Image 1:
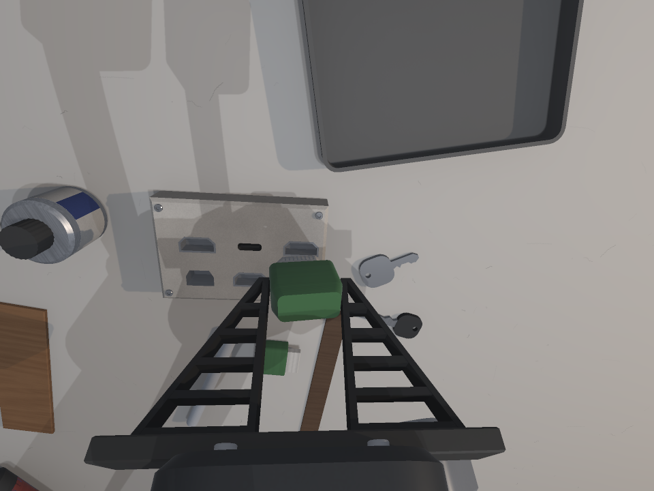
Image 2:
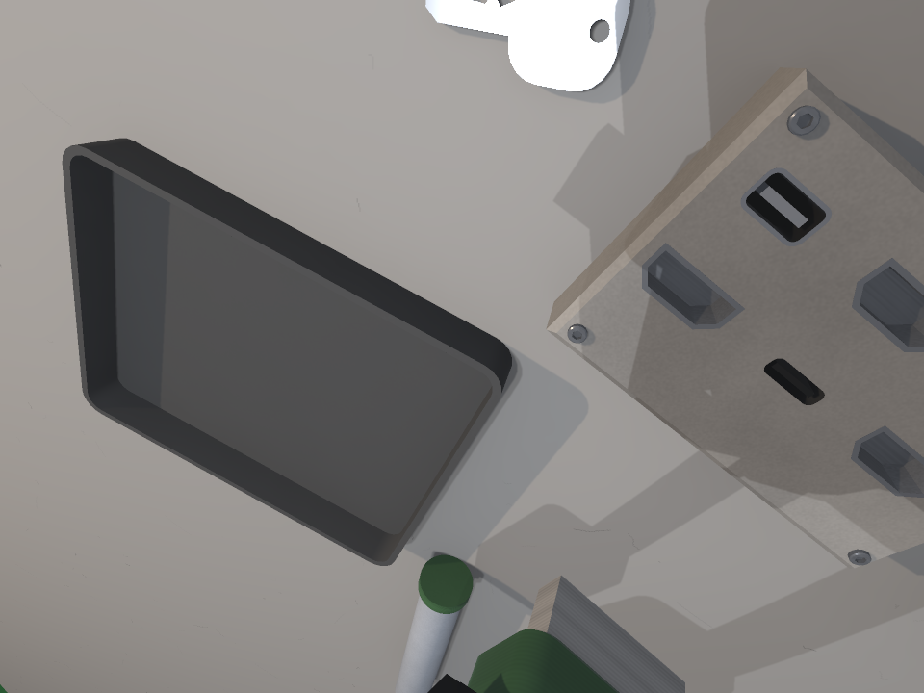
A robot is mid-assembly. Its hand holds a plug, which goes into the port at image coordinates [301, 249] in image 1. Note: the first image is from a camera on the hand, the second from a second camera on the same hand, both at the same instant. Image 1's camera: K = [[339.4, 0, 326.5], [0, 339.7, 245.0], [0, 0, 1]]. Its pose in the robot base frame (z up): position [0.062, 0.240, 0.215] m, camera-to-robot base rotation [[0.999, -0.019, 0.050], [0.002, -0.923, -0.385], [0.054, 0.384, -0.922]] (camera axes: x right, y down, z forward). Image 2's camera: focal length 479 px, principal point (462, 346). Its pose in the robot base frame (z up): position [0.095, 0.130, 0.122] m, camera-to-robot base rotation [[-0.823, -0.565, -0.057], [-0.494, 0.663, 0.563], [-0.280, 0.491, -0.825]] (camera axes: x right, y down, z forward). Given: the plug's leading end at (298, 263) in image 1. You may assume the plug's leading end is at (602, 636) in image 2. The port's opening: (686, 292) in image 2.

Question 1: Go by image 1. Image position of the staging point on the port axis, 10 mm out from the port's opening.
(300, 255)

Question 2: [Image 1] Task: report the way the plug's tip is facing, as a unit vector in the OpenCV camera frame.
[-0.19, -0.42, 0.89]

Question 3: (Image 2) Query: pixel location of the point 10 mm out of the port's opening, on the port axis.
(691, 313)

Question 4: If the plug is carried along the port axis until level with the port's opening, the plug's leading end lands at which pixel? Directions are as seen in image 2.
(613, 358)

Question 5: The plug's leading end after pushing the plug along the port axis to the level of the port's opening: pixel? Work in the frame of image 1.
(301, 214)

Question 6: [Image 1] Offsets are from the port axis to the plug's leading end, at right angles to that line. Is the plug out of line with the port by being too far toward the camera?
Yes

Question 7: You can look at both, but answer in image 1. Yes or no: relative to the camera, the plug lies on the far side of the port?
No

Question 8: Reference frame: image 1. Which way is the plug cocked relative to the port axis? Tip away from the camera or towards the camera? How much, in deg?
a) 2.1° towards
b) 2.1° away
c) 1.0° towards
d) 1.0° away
a

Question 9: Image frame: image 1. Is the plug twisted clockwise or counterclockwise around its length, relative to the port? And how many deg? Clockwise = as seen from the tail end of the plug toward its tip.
counterclockwise, 1.8°

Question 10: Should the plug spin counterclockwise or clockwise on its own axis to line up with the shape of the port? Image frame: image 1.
clockwise

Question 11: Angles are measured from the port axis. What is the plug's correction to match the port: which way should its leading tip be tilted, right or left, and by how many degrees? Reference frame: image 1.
Right, 8.1 degrees

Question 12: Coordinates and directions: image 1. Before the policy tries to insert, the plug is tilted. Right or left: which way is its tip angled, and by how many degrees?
Left, 8.1 degrees
